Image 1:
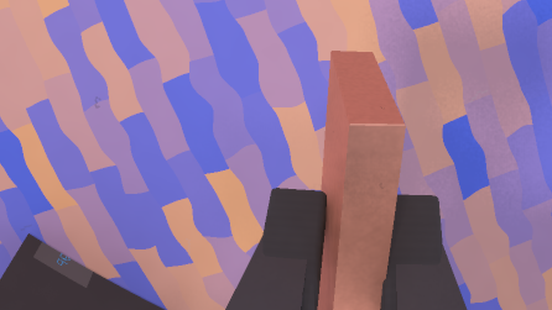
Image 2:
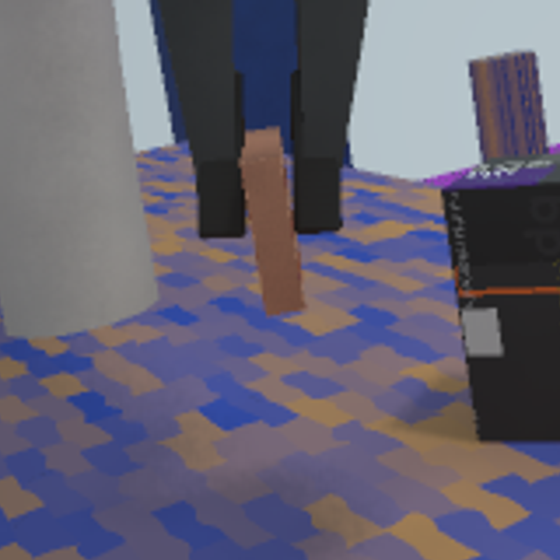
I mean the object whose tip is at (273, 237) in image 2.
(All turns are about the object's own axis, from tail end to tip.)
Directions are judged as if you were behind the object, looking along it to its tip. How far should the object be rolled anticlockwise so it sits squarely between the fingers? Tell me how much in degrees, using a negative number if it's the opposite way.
8
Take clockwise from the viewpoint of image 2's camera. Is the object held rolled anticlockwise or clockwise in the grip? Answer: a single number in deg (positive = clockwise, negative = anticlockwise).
-8
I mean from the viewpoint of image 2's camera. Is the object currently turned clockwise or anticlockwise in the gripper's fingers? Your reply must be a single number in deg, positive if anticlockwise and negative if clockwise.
8
